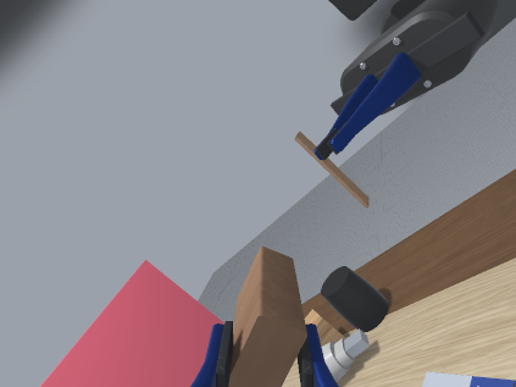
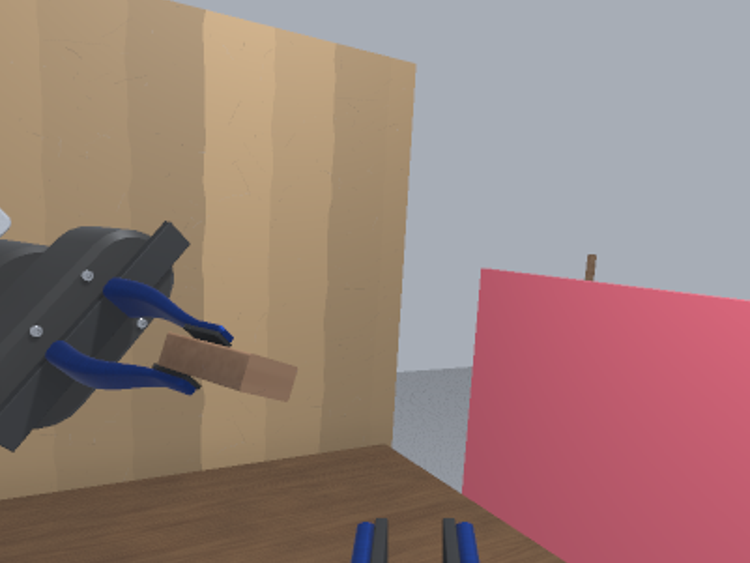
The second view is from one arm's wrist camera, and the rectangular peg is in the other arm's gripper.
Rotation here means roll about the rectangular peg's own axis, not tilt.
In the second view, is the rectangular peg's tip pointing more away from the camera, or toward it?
Toward

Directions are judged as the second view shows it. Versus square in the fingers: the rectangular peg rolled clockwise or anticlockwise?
Anticlockwise

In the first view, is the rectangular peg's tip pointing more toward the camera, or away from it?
Away

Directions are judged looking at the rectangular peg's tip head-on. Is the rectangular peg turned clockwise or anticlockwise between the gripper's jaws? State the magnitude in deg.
23.2 degrees anticlockwise

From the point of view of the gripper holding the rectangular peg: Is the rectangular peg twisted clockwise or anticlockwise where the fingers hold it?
Clockwise
